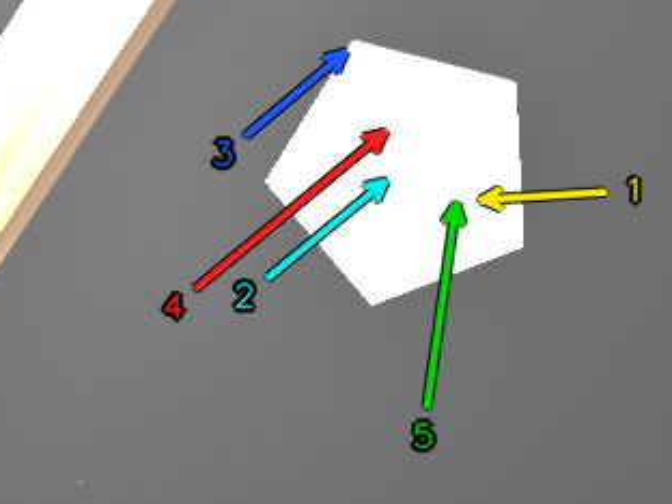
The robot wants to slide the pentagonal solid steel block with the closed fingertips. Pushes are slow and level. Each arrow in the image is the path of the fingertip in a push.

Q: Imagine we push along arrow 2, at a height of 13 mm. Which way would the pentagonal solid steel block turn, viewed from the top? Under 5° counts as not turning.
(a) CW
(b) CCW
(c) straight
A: c

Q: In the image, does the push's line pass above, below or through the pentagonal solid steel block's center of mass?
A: Through it

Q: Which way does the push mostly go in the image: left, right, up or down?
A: right

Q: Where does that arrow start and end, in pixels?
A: From (268, 277) to (384, 181)
